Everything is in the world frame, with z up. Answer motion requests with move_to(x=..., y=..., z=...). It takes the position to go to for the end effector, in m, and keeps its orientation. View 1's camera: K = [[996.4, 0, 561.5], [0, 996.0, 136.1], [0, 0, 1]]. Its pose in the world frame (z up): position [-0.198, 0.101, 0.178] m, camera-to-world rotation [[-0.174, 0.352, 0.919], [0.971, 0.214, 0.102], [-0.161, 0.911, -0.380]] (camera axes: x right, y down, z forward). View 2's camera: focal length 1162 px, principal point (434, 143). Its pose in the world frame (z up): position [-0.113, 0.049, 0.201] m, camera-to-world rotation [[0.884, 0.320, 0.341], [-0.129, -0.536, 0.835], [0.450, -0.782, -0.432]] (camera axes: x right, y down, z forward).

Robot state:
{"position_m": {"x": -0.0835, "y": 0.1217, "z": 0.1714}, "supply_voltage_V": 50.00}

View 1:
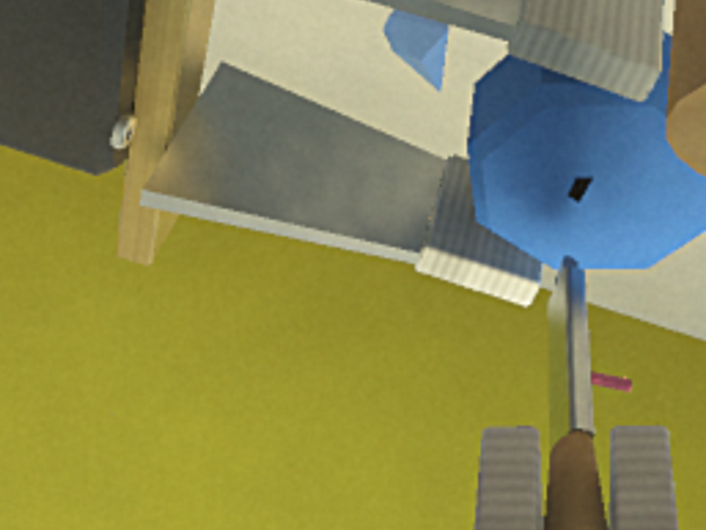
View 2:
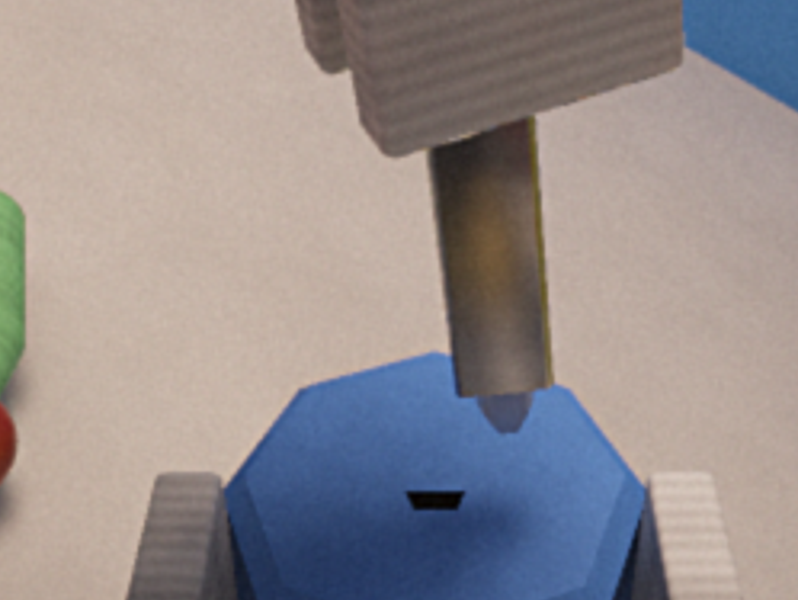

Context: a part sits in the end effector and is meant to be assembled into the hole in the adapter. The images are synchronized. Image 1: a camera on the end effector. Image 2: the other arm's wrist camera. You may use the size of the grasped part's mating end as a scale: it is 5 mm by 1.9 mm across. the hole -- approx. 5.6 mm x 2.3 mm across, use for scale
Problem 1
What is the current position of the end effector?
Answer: {"x": -0.0835, "y": 0.1217, "z": 0.1714}
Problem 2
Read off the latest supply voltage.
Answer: 50.00 V
